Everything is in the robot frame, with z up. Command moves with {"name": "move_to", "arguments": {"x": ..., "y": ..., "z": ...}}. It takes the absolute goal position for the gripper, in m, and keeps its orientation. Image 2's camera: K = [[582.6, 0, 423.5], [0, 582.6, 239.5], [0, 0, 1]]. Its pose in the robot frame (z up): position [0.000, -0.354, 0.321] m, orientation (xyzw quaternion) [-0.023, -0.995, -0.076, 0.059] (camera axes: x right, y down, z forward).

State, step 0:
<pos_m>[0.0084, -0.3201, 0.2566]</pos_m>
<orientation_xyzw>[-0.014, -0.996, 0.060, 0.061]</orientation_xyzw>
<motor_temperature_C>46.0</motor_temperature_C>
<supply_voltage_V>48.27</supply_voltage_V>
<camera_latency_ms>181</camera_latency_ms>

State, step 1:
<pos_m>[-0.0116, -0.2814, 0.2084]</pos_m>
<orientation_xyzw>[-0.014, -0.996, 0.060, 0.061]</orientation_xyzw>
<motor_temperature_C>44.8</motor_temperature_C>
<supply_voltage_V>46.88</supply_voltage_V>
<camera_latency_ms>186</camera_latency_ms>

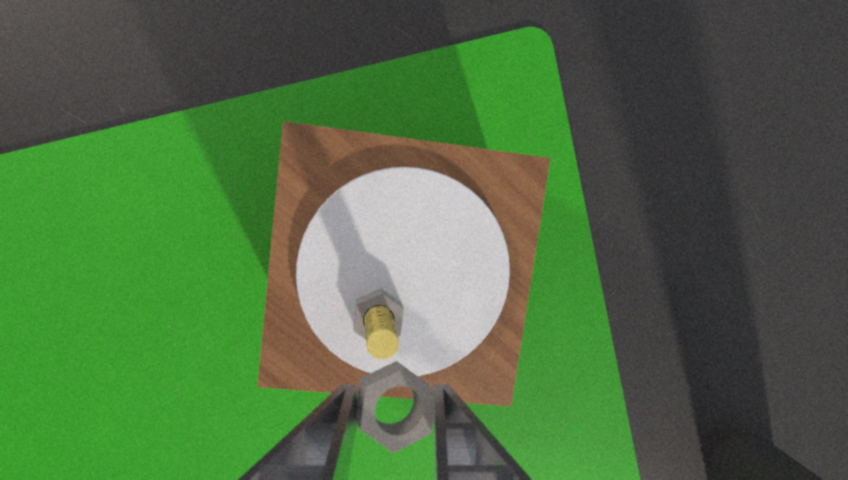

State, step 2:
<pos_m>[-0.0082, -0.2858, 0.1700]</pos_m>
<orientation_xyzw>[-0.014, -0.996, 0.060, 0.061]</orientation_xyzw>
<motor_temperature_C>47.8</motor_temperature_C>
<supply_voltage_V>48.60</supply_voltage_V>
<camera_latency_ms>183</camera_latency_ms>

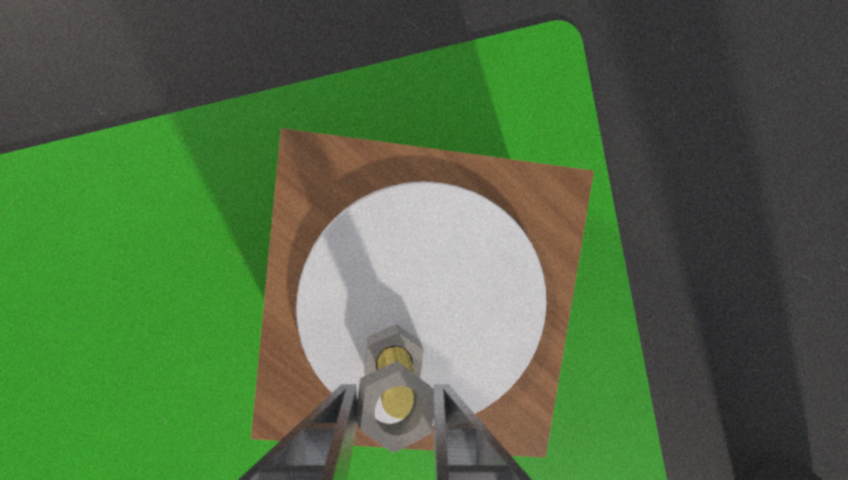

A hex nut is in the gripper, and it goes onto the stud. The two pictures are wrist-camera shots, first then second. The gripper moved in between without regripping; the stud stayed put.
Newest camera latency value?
183 ms
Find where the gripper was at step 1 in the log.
[-0.0116, -0.2814, 0.2084]
